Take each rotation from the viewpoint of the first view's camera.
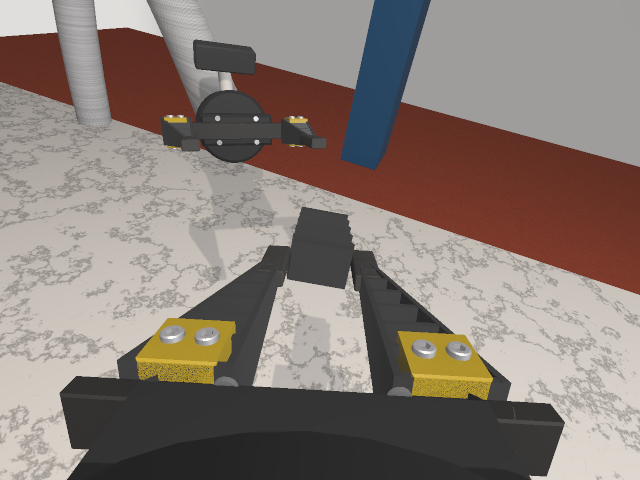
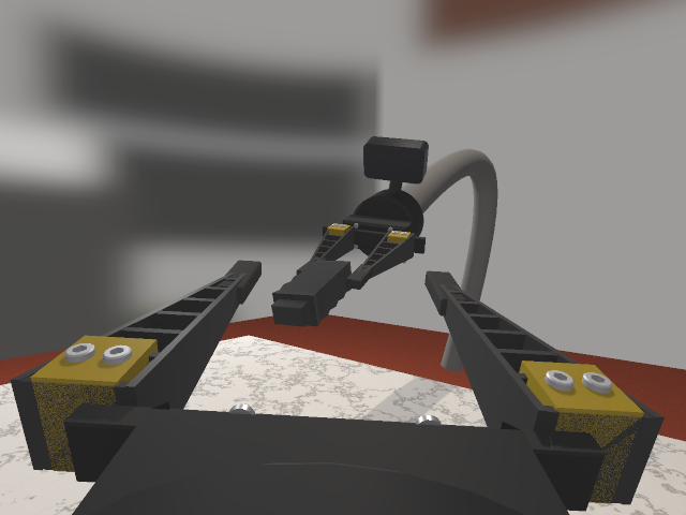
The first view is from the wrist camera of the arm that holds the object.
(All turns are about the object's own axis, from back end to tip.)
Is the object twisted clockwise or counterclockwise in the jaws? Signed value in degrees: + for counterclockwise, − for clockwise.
-7
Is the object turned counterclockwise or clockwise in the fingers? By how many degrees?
Clockwise, 7 degrees
